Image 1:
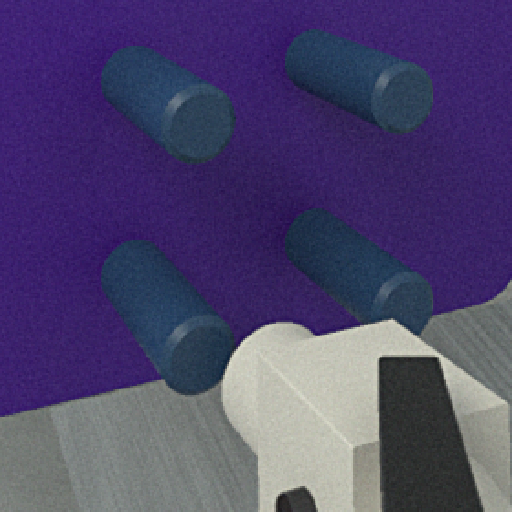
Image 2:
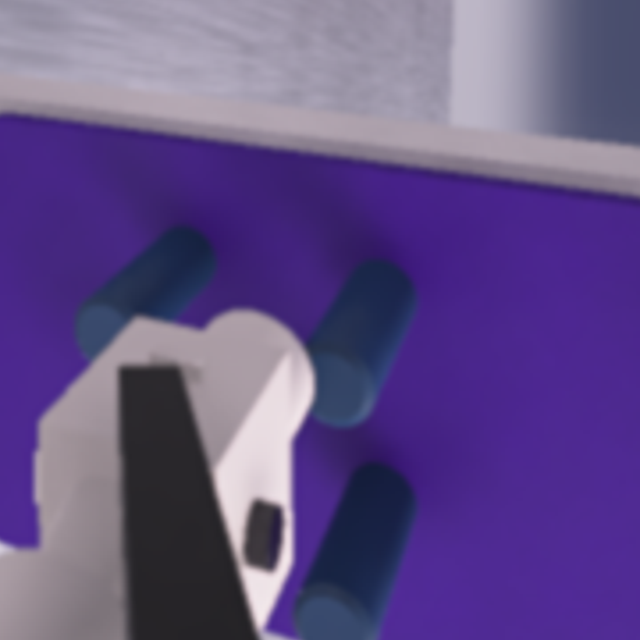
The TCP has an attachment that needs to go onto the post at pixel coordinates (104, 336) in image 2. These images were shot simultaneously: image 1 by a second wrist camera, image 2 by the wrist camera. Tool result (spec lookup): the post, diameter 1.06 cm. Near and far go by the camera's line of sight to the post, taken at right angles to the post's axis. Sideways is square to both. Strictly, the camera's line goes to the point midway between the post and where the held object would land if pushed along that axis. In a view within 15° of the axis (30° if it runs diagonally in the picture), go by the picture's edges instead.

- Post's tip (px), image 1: (406, 311)
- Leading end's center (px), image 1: (274, 379)
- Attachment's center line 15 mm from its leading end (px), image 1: (324, 431)
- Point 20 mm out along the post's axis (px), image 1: (485, 372)
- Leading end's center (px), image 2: (254, 369)
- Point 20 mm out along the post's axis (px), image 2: (35, 402)
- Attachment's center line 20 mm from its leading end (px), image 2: (199, 454)
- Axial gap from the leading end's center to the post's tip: 5 mm
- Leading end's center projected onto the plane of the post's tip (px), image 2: (266, 353)
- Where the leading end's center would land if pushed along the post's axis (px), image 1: (259, 363)
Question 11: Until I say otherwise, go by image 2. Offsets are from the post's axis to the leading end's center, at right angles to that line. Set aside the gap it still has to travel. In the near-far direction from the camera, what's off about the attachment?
It's too near the camera.
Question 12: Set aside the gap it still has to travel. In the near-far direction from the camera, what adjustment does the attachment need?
Move it farther from the camera.
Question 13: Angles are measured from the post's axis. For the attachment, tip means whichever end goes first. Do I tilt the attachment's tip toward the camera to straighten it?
No.
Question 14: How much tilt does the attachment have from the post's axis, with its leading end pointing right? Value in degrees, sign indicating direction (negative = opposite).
-1
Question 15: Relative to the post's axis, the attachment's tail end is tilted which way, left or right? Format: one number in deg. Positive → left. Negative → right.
-1
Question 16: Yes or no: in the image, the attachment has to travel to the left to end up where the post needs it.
Yes
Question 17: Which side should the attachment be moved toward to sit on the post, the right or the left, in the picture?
left
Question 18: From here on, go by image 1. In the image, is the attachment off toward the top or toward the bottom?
Bottom
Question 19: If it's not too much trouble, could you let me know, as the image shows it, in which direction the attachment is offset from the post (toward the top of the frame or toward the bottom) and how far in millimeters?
Toward the bottom of the frame, 18 mm
